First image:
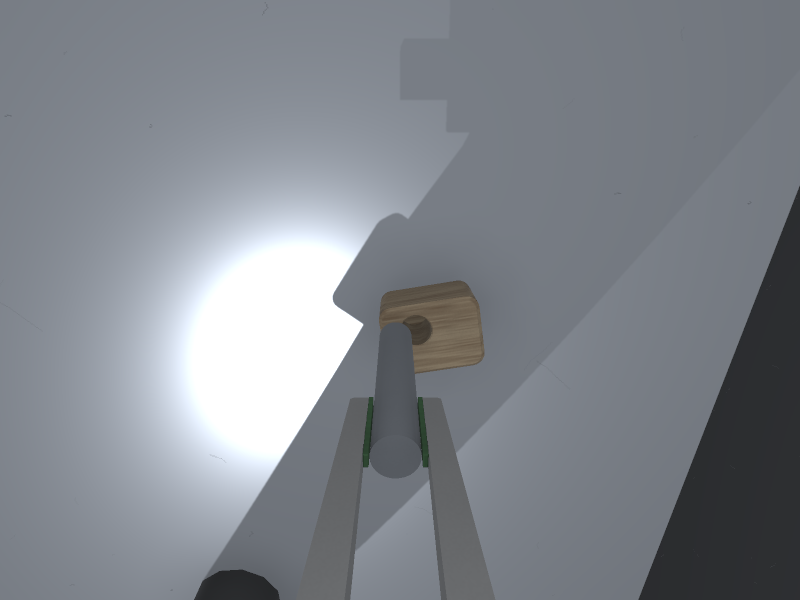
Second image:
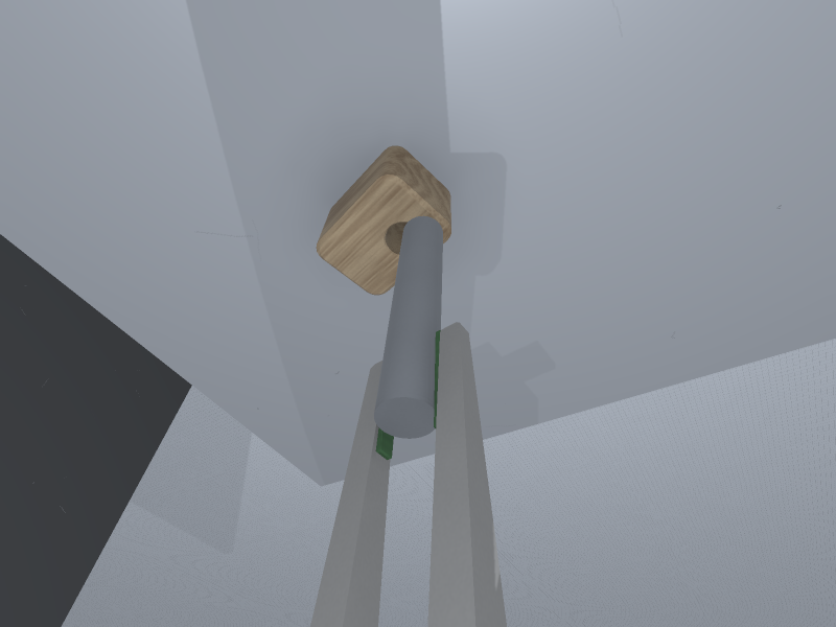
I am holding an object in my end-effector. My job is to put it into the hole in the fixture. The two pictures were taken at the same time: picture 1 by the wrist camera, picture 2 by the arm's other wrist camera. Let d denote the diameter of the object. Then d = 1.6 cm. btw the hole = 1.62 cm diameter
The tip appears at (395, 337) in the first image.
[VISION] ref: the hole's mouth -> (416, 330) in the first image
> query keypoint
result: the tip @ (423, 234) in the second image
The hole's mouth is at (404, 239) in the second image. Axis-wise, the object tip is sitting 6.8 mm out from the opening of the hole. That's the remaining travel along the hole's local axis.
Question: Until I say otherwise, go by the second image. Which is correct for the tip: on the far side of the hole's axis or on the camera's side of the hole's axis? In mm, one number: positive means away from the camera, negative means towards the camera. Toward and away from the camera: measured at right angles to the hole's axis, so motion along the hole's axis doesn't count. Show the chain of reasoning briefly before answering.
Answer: The second image: tip at (423, 234), hole at (404, 239)
The first image: tip at (395, 337), hole at (416, 330)
Let g be the gap along the axis, d the offset away from the second image's camera, and s the offset to the right in the second image
s ≈ 7.4 mm
In the second image it looks -3.2 mm out along the axis: 0.52 g + 0.86 d - 0.03 s = -3.2
In the first image it looks 1.9 mm out along the axis: 0.37 g - 0.61 d - 0.7 s = 1.9
Solving: g = 6.7 mm, d = -7.5 mm
Answer: -7.5
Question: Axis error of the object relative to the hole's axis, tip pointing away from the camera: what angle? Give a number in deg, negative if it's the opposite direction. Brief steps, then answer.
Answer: Tip at (423, 234)
50 mm back along its center line: (415, 312)
If it were straight, that would be at (417, 314)
The difference has a component of 1.8 px towards the camera
At about 2.43 px/mm, that's 1.8 / 2.43 = 0.7 mm
Its rear end leans asin(0.7 / 50) = 1° that way, so its tip points away from the camera
Answer: +1
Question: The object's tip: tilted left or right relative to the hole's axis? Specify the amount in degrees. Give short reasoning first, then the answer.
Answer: Tip at (423, 234)
50 mm back along its center line: (415, 312)
If it were straight, that would be at (417, 314)
The difference has a component of 2.1 px left
At about 3.17 px/mm, that's 2.1 / 3.17 = 0.7 mm
Its rear end leans asin(0.7 / 50) = 1° that way, so its tip points right
Answer: 1° right
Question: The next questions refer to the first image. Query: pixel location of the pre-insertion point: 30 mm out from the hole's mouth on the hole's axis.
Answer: (419, 355)
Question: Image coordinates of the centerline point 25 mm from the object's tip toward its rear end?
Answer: (395, 359)
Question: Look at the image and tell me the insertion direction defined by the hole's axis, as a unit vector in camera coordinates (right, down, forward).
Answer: [0.00, -0.31, 0.95]
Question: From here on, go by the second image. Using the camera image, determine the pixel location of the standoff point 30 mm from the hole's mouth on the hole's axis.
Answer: (399, 281)
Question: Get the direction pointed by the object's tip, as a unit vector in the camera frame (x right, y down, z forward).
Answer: [0.06, -0.63, 0.77]
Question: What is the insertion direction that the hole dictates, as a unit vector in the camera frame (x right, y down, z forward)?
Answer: [0.05, -0.65, 0.76]
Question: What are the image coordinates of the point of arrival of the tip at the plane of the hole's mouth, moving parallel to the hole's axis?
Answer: (423, 225)
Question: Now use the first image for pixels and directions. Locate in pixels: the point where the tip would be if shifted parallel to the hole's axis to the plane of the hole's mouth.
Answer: (395, 332)
